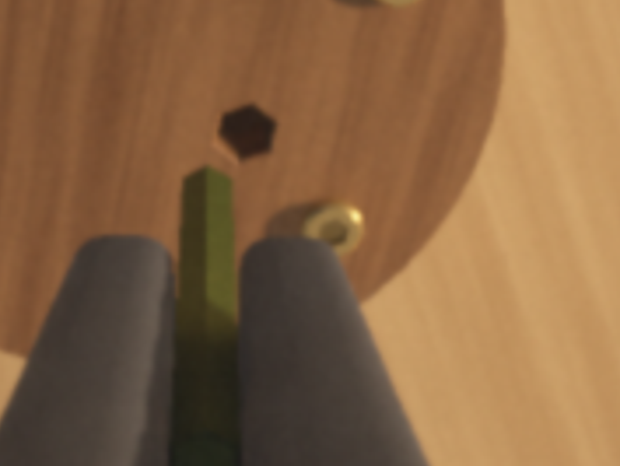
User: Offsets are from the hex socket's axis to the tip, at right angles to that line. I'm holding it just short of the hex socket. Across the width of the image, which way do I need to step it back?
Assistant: To the right.
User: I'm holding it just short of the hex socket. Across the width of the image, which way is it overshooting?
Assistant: To the left.
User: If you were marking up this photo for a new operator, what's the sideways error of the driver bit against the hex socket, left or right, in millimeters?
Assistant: Left, 3.6 mm
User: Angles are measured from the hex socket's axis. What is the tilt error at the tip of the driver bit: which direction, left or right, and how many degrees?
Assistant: Right, 3°
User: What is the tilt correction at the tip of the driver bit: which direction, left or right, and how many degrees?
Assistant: Left, 3°
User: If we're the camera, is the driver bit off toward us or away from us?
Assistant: toward us
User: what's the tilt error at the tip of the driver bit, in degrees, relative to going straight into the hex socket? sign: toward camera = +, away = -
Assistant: -7°
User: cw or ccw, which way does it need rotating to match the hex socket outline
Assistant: cw
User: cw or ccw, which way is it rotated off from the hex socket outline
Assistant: ccw
